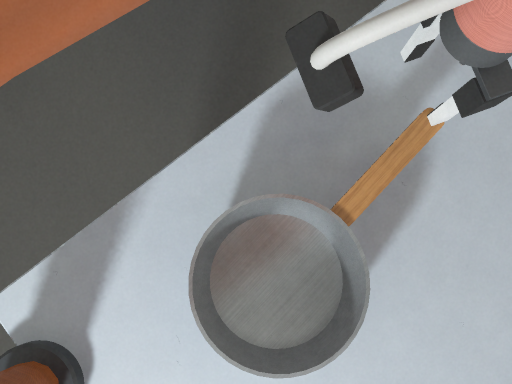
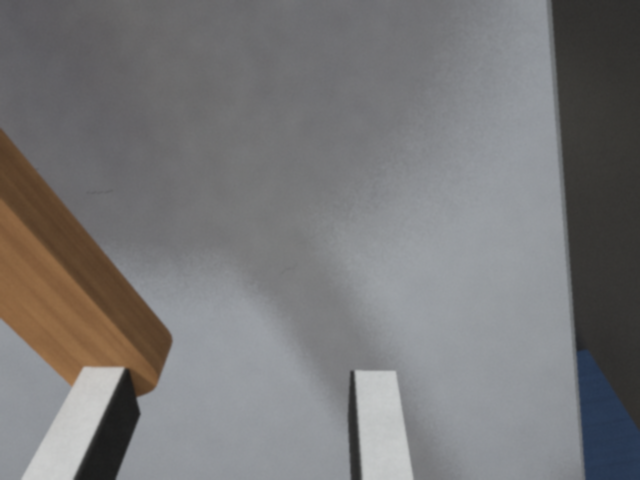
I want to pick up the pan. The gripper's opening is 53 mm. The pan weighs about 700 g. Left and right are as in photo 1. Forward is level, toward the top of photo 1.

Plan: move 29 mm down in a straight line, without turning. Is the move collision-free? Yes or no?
No
